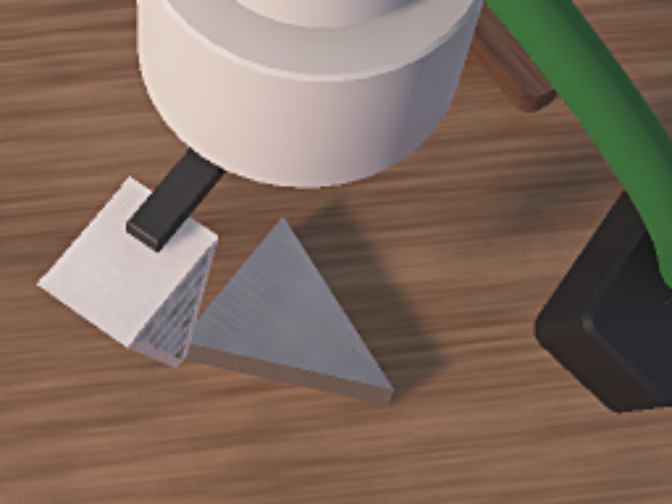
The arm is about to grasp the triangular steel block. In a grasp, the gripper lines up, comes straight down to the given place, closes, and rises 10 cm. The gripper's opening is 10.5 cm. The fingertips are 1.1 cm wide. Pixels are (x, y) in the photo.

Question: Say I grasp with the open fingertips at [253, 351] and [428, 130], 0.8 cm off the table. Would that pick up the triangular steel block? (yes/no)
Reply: no
